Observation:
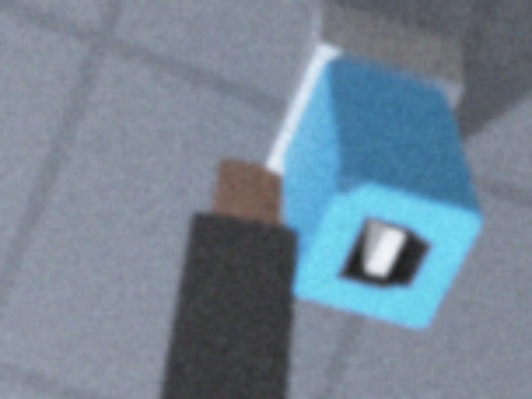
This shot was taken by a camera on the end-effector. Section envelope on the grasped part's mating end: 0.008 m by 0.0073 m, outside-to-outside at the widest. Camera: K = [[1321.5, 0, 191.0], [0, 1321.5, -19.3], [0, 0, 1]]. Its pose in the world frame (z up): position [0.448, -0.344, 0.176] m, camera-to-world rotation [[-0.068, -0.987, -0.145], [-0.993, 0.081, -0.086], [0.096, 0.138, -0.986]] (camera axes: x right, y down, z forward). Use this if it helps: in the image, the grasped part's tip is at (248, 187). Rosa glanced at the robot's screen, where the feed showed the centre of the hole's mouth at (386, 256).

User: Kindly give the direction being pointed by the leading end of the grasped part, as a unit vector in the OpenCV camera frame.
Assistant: [0.12, -0.55, 0.83]
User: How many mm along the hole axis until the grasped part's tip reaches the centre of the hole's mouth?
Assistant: 2 mm
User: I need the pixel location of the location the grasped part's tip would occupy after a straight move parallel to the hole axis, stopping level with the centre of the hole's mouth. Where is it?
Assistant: (247, 174)
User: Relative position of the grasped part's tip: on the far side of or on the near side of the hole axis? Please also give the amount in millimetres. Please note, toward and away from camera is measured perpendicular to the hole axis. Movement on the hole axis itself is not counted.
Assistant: 14 mm to the near side
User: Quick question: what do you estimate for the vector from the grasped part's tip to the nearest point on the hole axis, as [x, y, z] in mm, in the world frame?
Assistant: [-12.2, -16.1, -2.1]
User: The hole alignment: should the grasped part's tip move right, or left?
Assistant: Right
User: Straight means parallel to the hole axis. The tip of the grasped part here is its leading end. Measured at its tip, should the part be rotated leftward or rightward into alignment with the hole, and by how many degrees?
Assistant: Leftward, 7°
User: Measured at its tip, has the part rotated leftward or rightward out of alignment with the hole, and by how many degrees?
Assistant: Rightward, 7°
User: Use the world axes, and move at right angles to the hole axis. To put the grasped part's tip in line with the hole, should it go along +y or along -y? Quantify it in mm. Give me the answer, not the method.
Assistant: 16 mm -y
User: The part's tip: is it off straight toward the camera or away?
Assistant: Toward, by 5°.
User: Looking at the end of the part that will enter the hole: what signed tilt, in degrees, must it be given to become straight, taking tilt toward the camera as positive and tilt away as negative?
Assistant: -5°
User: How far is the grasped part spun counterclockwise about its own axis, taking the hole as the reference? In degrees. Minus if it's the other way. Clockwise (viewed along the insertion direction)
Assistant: 11
